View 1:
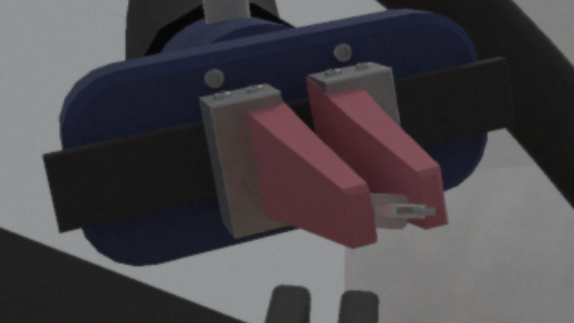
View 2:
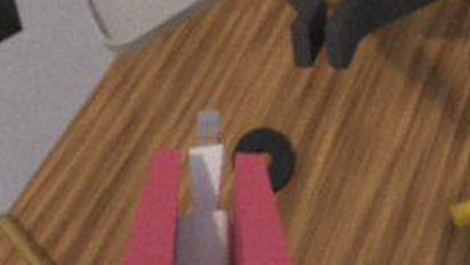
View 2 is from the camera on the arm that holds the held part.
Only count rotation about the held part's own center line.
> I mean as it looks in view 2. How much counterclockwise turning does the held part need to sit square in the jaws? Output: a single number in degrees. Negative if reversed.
-15.8
